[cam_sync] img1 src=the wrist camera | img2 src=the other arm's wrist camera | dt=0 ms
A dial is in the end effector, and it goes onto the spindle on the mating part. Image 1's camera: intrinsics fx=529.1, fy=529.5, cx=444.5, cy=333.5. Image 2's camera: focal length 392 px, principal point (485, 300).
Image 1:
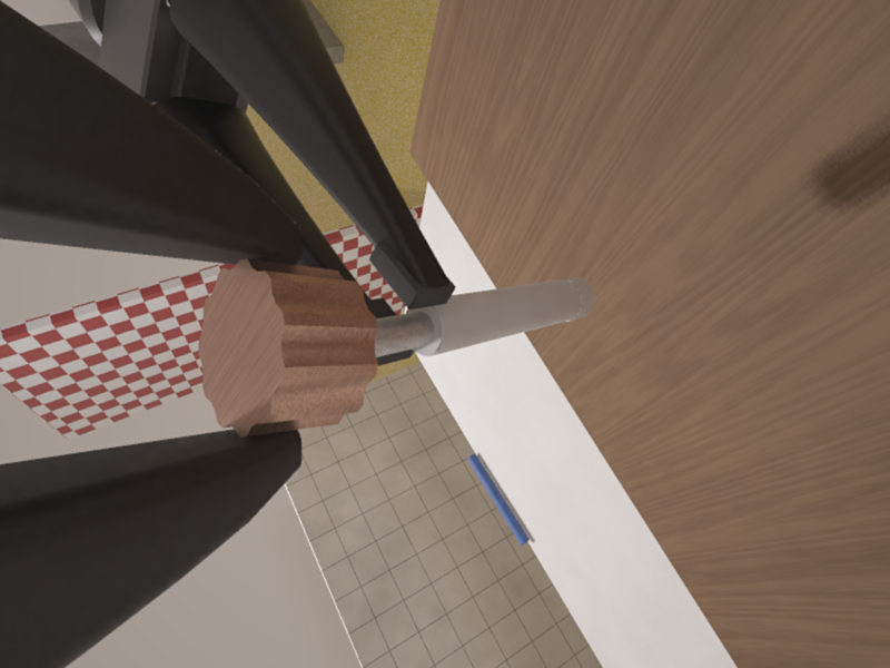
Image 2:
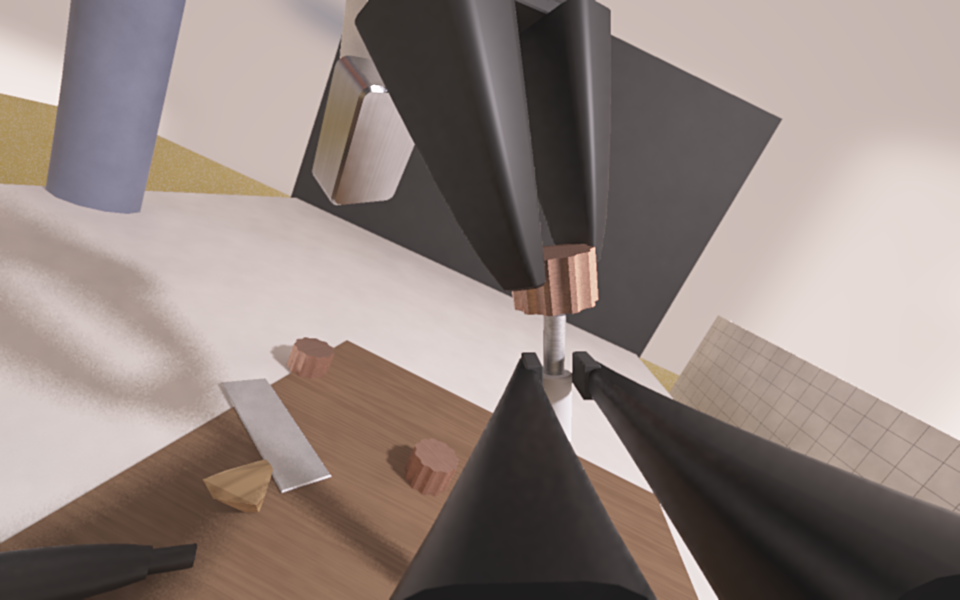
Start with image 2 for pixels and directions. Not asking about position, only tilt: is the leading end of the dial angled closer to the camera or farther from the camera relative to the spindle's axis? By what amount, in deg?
farther, 8°

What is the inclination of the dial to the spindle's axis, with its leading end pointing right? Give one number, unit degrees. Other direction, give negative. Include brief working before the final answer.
Leading end at (554, 302)
10 mm back along its center line: (552, 276)
If it were straight, that would be at (555, 276)
The difference has a component of 2.6 px left
At about 2.73 px/mm, that's 2.6 / 2.73 = 1.0 mm
Its back end leans asin(1.0 / 10) = 6° that way, so its leading end points right
=> 6
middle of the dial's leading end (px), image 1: (328, 347)
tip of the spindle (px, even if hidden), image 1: (346, 343)
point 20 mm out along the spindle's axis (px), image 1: (259, 361)
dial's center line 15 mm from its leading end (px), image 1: (260, 347)
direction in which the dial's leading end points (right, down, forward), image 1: [0.66, 0.02, 0.75]
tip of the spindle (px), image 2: (554, 314)
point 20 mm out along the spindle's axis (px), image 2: (555, 261)
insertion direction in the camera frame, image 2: [0.01, 0.99, 0.16]
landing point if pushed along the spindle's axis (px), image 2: (554, 314)
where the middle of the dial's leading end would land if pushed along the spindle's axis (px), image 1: (346, 343)

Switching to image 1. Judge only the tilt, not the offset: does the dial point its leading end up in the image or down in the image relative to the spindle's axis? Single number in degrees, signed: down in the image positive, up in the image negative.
9
